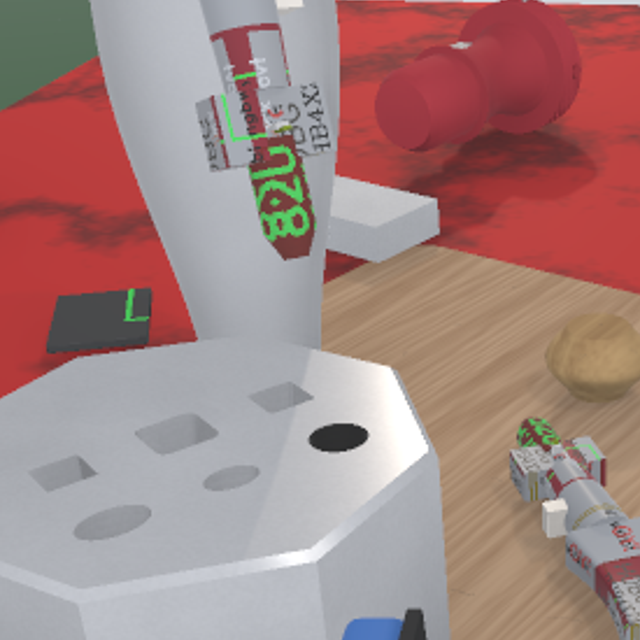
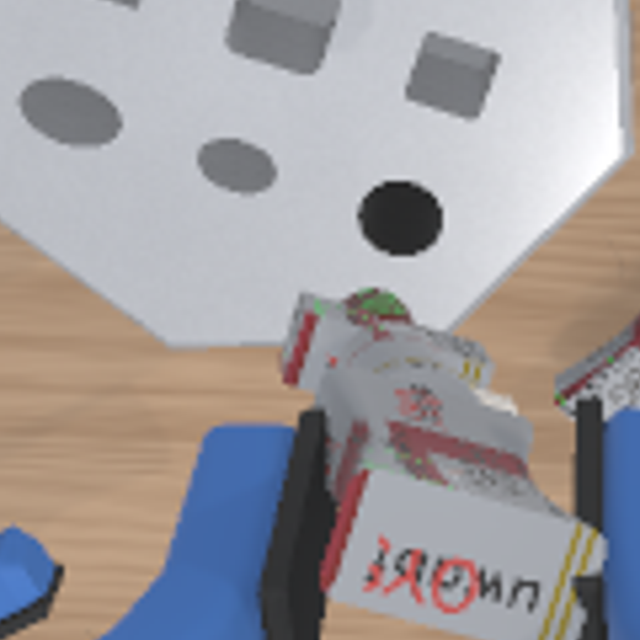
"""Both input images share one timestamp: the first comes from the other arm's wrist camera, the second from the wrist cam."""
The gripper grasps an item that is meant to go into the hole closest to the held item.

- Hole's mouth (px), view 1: (338, 437)
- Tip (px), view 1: (296, 257)
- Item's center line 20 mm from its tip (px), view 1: (264, 118)
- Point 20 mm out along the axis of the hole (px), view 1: (325, 319)
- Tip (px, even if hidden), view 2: (368, 321)
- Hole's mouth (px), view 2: (400, 219)
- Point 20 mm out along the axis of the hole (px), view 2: (383, 309)
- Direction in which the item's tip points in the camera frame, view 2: [-0.13, -0.14, 0.98]
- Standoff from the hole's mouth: 29.1 mm
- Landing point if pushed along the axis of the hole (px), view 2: (395, 186)
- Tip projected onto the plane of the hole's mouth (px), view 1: (317, 432)
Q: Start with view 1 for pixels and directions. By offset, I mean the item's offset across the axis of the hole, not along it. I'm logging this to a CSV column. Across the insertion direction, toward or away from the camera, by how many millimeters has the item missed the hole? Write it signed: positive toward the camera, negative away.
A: -2.3
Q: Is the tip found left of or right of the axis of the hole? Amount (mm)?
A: Left, 3.2 mm
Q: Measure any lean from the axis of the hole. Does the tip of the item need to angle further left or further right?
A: Further left
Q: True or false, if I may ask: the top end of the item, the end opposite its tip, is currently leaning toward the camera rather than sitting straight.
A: False
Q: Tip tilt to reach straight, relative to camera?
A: 20.4° away from the camera.
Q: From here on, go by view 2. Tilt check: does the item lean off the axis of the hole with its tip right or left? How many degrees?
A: Left, 6.6 degrees
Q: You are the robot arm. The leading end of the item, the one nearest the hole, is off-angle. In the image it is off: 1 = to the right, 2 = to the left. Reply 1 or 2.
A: 2
